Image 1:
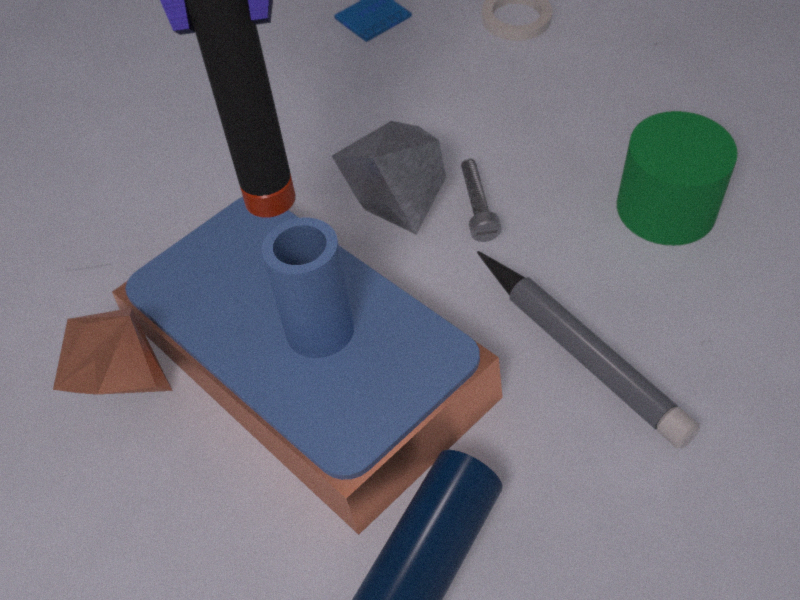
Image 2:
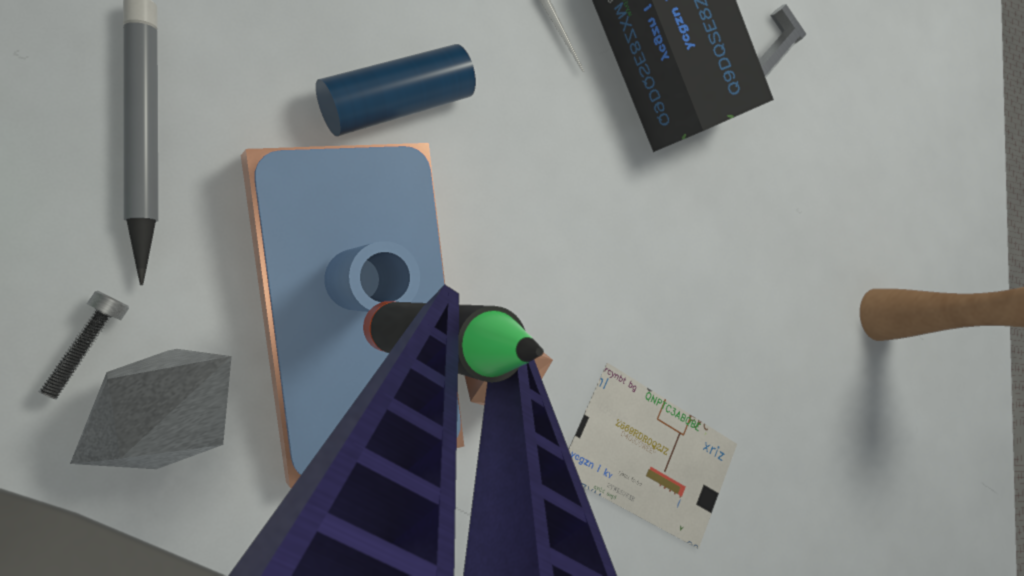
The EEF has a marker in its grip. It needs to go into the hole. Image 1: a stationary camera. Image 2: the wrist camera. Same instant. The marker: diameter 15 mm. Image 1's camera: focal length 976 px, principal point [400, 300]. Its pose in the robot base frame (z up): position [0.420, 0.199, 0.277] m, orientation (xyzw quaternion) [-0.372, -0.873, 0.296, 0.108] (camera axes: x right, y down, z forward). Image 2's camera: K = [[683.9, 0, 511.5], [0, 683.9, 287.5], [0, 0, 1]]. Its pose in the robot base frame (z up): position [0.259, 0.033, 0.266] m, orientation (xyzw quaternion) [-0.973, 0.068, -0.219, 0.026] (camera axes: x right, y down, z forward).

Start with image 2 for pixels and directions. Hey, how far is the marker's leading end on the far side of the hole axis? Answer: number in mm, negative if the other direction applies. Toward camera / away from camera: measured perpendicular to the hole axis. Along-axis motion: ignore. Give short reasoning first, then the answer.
Image 2: leading end at [387, 326], hole at [385, 277]
Image 1: leading end at [270, 201], hole at [299, 244]
Let g be the gap along the axis, d the offset away from image 2's camera, and s the offset downward in image 2
s ≈ 14.8 mm
In image 2 it looks -0.6 mm out along the axis: 0.26 g + 0.96 d - 0.13 s = -0.6
In image 1 it looks 14.3 mm out along the axis: 0.7 g - 0.27 d + 0.66 s = 14.3
Solving: g = 6.3 mm, d = -0.3 mm
=> -0.3

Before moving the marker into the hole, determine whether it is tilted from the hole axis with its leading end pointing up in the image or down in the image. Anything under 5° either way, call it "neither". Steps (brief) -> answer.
Leading end at [387, 326]
50 mm back along its center line: [445, 336]
If it were straight, that would be at [445, 336]
The difference has a component of 0.0 px up in the image
At about 4.31 px/mm, that's 0.0 / 4.31 = 0.0 mm
Its tail end leans asin(0.0 / 50) = 0° that way
=> neither

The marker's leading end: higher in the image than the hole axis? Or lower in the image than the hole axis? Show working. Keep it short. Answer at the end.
Leading end at [387, 326], hole at [385, 277]
Gap along the axis ≈ 6.2 mm
Pushed straight in, it lands at [381, 325]
Its miss has a component of 48.3 px down in the image
Scale that way ≈ 3.26 px/mm
Offset = 48.3 / 3.26 = 14.8 mm
=> lower
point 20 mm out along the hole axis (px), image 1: [287, 195]
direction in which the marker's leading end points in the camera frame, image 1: [0.08, 0.64, 0.77]
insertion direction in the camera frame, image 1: [0.08, 0.64, 0.77]
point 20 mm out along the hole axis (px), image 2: [404, 275]
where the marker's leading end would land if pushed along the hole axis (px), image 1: [274, 216]
